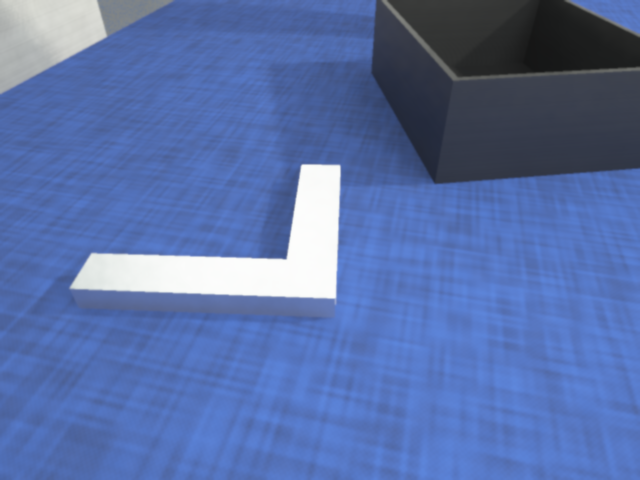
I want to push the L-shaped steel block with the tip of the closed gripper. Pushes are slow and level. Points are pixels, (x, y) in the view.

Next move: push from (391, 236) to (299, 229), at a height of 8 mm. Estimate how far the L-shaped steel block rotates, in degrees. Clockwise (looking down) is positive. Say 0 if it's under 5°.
-9
